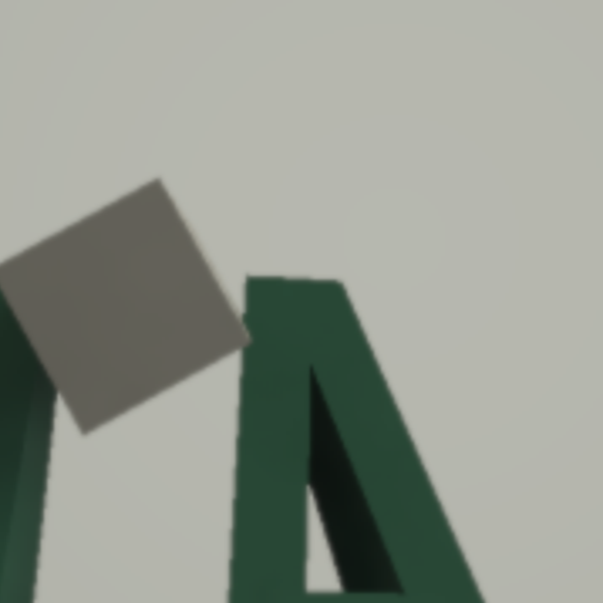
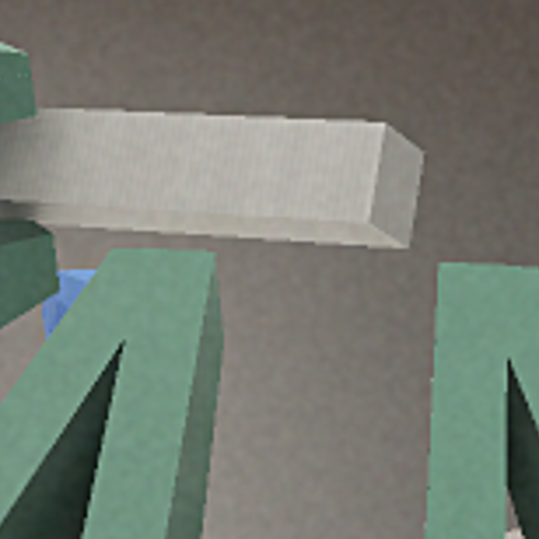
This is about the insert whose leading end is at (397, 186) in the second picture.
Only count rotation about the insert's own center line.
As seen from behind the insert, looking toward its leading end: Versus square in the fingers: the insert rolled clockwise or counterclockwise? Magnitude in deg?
counterclockwise, 31.7°
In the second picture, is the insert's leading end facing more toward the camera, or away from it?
toward
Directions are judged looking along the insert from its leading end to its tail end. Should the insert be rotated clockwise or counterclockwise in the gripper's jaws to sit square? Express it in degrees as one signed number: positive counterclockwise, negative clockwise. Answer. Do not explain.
31.7
